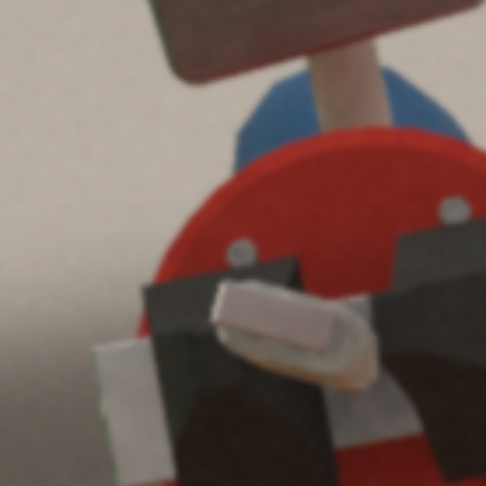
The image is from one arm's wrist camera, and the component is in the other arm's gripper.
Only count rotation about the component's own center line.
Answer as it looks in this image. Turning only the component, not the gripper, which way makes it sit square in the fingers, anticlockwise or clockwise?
anticlockwise
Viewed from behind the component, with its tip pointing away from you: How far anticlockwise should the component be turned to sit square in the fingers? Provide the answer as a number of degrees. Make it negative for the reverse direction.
-26
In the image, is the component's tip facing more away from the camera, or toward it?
toward
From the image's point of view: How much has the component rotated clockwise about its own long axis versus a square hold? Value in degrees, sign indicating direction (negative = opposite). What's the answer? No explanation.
26
